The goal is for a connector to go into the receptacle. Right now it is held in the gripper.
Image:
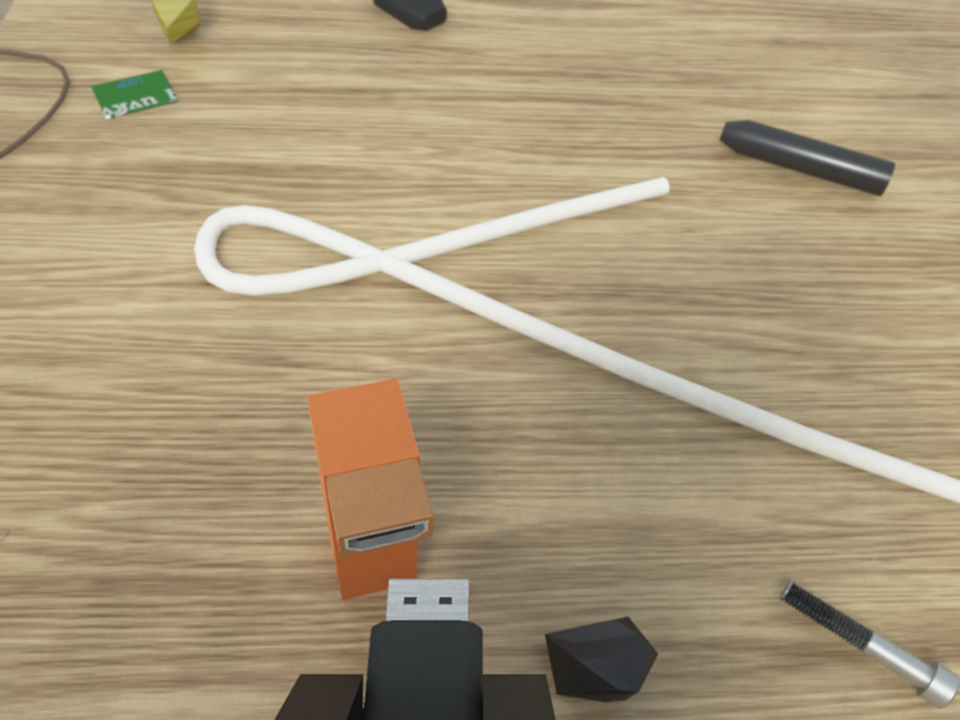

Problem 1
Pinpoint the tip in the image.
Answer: (429, 584)
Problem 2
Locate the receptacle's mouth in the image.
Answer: (387, 537)
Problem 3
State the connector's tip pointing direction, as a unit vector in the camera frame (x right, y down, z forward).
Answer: [0.00, -0.74, 0.67]
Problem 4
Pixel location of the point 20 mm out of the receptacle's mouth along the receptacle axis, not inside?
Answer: (411, 638)
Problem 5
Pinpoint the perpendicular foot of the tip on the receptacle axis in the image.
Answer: (401, 597)
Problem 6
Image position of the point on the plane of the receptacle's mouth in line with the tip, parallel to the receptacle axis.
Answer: (413, 524)
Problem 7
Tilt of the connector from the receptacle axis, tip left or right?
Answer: right
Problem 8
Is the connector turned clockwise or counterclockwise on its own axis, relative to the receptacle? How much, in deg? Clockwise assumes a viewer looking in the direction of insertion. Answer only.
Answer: 3.3° counterclockwise
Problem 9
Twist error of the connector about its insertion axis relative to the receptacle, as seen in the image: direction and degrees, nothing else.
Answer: counterclockwise 3.3°
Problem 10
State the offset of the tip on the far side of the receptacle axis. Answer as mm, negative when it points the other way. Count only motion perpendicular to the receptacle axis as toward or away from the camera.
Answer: -2.1
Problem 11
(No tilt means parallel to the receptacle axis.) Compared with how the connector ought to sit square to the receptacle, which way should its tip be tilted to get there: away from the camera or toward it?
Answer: Toward it
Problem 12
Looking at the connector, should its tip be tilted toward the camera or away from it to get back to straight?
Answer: toward
